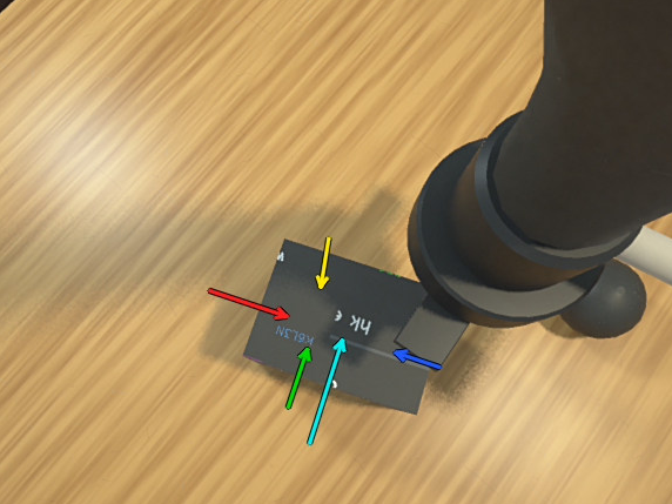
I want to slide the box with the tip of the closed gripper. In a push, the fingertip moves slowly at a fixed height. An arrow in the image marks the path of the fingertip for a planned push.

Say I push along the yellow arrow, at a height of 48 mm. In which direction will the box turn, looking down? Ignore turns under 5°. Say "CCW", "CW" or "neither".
CCW
